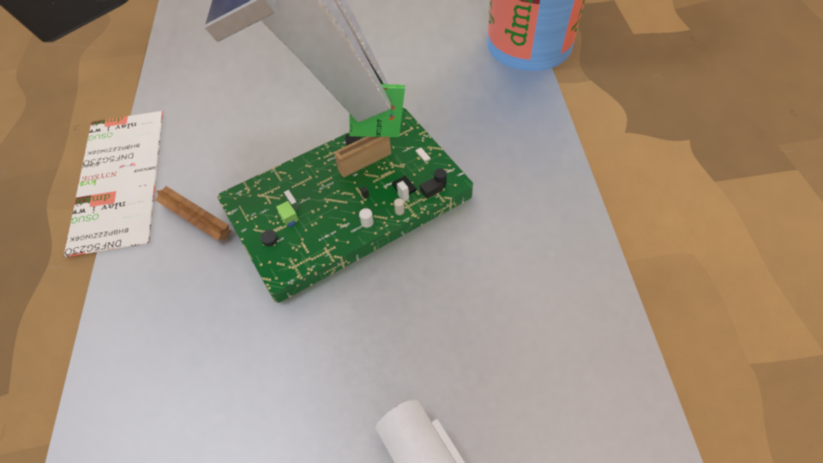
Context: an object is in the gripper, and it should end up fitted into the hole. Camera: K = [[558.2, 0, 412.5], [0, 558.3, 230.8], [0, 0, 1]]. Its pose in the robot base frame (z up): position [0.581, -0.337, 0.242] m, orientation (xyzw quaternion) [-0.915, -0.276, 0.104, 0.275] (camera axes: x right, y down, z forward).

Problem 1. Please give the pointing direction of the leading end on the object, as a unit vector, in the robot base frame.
[-0.14, -0.06, -0.99]
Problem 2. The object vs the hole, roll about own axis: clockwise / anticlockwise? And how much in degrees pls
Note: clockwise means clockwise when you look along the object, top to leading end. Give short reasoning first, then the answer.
Across its leading end, its midline runs from [349, 134] to [398, 135]
Matched to the hole, that would run from [352, 143] to [395, 127]
So it's rolled about 28° clockwise
Answer: Clockwise, 28 degrees
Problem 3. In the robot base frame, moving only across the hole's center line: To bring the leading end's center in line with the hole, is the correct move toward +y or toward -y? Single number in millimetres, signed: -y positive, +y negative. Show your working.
Move to the right ≈ -6.5 mm, along [0.73, 0.68, 0.00]
Move further from the camera ≈ -2.2 mm, along [-0.68, 0.73, 0.00]
y: -6.5 × 0.68 + -2.2 × 0.73 = -6.0 mm
Answer: 6.0
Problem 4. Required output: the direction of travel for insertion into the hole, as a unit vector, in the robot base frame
[0.00, 0.00, -1.00]
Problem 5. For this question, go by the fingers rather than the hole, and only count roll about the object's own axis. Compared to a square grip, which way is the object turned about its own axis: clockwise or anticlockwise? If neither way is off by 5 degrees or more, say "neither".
neither
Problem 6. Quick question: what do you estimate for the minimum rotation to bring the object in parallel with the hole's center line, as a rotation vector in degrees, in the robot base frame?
[3, -8, 0]
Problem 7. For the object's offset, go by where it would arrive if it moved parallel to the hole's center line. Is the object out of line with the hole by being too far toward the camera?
No
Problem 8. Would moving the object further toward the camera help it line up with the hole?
Yes
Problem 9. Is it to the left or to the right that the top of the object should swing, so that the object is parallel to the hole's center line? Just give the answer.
Left
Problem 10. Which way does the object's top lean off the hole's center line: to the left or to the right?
Right
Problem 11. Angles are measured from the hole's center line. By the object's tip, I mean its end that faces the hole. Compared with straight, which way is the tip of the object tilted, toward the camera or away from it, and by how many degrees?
Away from the camera, 3°
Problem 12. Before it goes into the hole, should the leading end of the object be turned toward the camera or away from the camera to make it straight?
toward
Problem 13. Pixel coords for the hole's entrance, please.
[361, 143]
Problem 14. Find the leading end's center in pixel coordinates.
[374, 135]
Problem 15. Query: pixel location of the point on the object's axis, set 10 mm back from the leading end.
[375, 120]
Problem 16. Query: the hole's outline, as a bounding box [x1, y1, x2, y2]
[338, 131, 384, 155]
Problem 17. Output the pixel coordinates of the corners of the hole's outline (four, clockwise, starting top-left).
[338, 152], [382, 131], [384, 134], [340, 155]
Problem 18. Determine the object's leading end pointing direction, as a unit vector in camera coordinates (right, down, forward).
[-0.11, 0.54, 0.84]
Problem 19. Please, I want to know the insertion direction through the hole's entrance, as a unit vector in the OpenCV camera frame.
[0.04, 0.56, 0.83]
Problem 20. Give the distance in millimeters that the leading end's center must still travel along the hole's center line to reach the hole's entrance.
1.8 mm
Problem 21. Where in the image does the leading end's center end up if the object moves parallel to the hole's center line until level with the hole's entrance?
[374, 137]
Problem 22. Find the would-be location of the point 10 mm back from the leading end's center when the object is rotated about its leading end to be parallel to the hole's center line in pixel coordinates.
[372, 120]
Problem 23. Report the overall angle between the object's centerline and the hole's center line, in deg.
9 degrees
